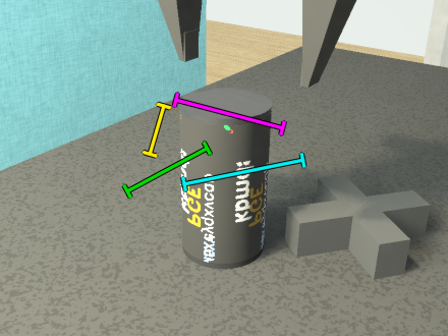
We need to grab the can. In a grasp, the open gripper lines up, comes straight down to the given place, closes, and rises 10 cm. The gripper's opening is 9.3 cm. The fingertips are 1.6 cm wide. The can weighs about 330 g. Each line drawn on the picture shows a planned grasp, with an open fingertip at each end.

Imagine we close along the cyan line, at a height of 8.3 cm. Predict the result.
It slips out as the fingers close.
